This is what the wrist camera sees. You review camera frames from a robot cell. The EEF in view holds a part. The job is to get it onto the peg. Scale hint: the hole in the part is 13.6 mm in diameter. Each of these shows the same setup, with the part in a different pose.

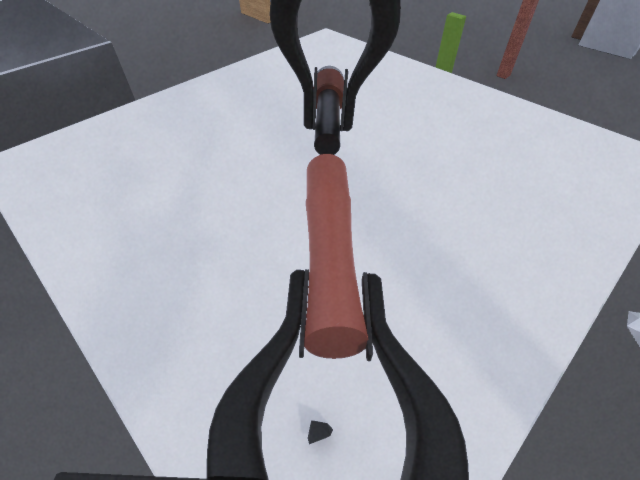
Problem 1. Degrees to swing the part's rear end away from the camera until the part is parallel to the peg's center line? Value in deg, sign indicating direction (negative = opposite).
-0.2

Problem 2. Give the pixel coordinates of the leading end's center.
[326, 170]

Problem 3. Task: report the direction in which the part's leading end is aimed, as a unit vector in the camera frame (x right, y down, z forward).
[-0.02, -0.71, 0.70]

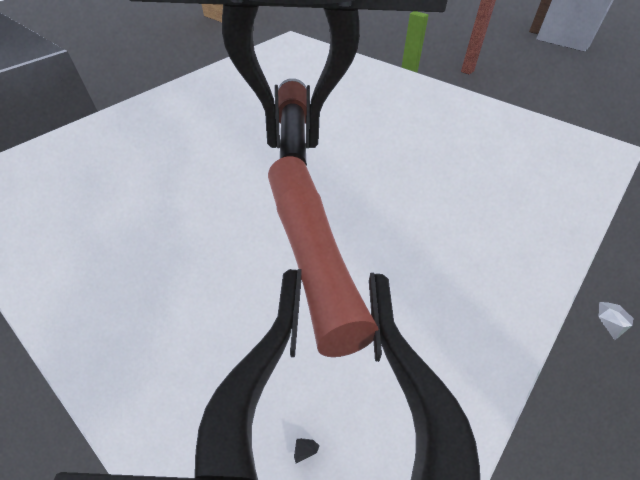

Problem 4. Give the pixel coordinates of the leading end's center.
[287, 173]

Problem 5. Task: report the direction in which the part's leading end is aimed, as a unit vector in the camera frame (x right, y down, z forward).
[-0.26, -0.69, 0.68]

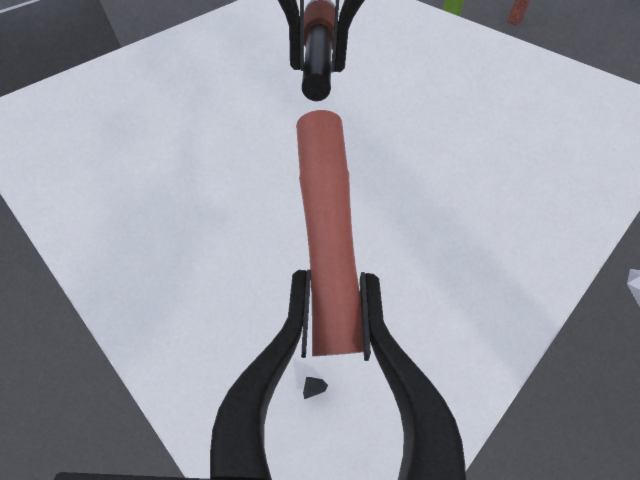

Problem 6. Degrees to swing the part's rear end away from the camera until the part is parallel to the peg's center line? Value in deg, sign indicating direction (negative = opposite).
-19.4

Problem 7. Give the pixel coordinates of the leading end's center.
[319, 124]

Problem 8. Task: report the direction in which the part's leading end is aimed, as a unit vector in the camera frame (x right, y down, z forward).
[-0.08, -0.94, 0.32]
